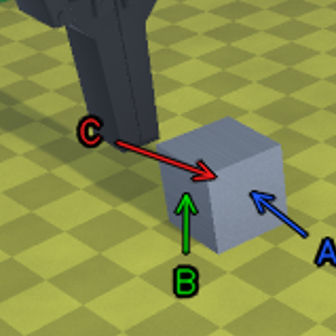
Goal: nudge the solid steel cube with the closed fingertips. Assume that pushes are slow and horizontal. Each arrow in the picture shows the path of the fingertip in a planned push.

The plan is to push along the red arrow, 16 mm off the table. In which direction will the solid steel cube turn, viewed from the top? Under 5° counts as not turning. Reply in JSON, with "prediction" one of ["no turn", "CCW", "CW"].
{"prediction": "no turn"}
